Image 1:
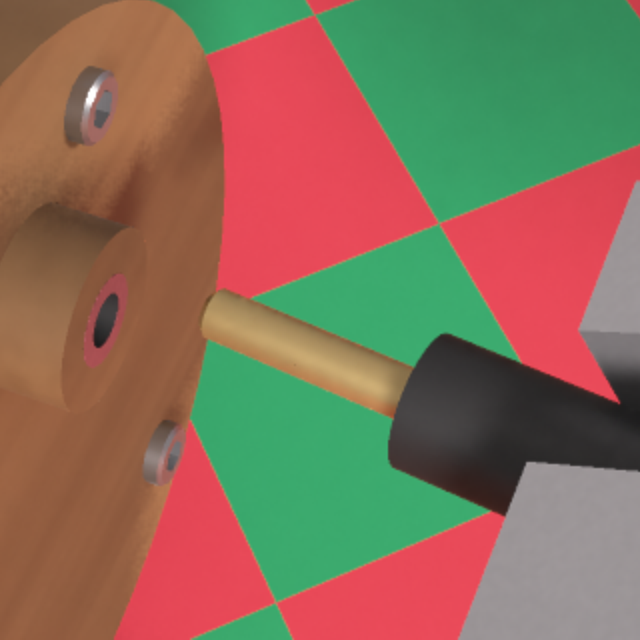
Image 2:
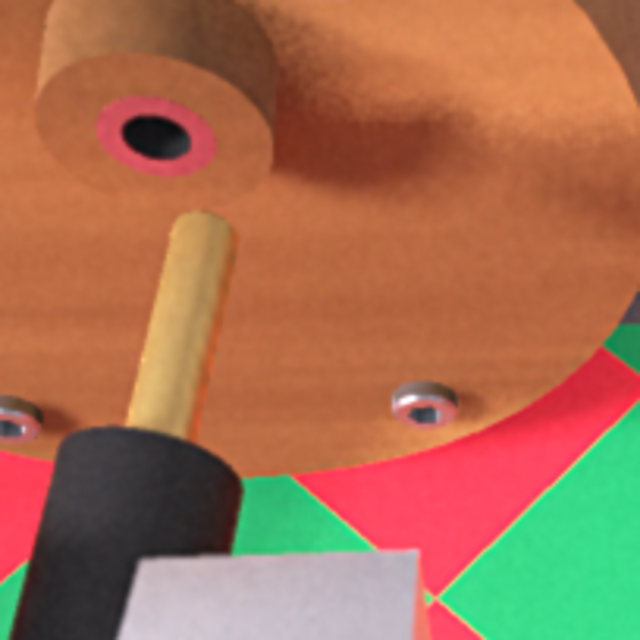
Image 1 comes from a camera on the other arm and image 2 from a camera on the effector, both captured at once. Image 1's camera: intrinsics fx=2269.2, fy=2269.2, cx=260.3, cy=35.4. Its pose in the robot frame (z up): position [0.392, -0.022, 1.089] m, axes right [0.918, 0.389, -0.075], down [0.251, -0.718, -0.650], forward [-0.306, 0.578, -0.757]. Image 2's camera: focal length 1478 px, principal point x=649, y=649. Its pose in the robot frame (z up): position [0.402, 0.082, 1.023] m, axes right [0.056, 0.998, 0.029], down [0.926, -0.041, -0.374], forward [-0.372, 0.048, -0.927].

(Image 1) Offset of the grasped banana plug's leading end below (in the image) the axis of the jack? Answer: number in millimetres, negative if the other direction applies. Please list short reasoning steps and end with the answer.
Tip at x=208, y=310, jack at x=105, y=320
Gap along the axis ≈ 6.9 mm
Pushed straight in, it lands at x=126, y=284
Its miss has a component of 40.6 px toward the top of the picture
Scale that way ≈ 13.32 px/mm
Offset = 40.6 / 13.32 = 3.0 mm
Final answer: -3.0

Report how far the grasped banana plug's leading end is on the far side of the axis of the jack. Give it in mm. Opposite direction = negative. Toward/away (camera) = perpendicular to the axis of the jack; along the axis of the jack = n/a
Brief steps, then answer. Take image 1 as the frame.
Image 1: tip at x=208, y=310, jack at x=105, y=320
Image 2: tip at x=208, y=226, jack at x=156, y=137
Let g be the gap along the axis, d the offset away from image 1's camera, and s the offset downward in image 1
s ≈ -3.0 mm
In image 1 it looks 7.1 mm out along the axis: 0.94 g + 0.33 d = 7.1
In image 2 it looks 3.5 mm across the axis (right is positive): 0.74 d - 0.67 s = 3.5
Solving: g = 6.8 mm, d = 2.0 mm
Final answer: +2.0

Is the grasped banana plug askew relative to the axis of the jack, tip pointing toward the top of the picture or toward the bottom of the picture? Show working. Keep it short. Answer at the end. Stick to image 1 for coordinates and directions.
Tip at x=208, y=310
20 mm back along its center line: x=446, y=411
If it were straight, that would be at x=459, y=389
The difference has a component of 24.7 px toward the bottom of the picture
At about 13.97 px/mm, that's 24.7 / 13.97 = 1.8 mm
Its back end leans asin(1.8 / 20) = 5° that way, so its tip points toward the top of the picture
Final answer: Up

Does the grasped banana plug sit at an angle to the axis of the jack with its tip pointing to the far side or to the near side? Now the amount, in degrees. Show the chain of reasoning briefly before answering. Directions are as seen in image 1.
If it were straight, the grasped banana plug would be seen about 73° from end-on
It's seen about 68° from end-on
Its back end leans 73 - 68 = 5° to the near side, so its tip points to the far side
Final answer: Far side, 5°
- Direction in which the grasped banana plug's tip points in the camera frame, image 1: [-0.86, -0.31, 0.40]
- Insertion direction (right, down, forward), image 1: [-0.92, -0.25, 0.31]
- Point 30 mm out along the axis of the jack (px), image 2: x=120, y=560
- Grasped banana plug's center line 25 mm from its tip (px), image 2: x=127, y=583
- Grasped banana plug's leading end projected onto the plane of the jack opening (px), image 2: x=214, y=138
